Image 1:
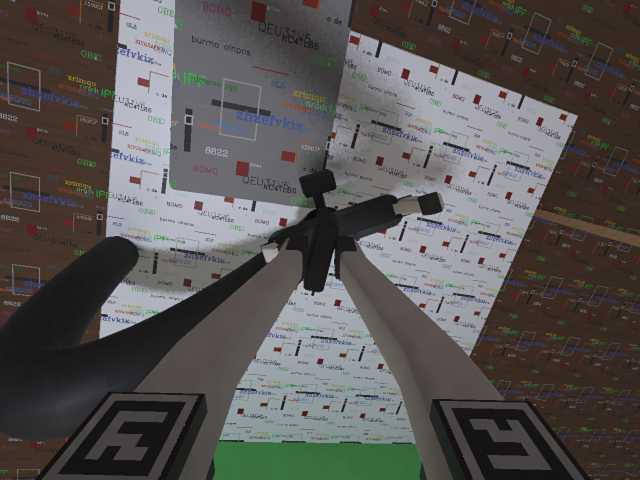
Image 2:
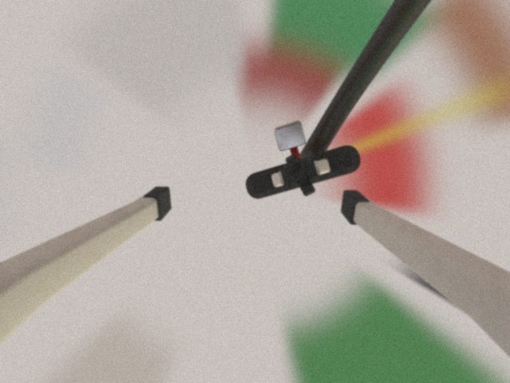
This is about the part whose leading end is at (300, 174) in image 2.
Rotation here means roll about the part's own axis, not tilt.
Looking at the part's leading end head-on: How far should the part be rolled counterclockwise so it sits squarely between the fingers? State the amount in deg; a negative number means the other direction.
-12
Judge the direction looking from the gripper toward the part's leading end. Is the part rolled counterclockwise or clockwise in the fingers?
clockwise
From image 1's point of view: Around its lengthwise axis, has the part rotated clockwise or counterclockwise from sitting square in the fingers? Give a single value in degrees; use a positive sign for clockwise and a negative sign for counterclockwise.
12
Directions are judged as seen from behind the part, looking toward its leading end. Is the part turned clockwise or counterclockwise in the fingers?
clockwise
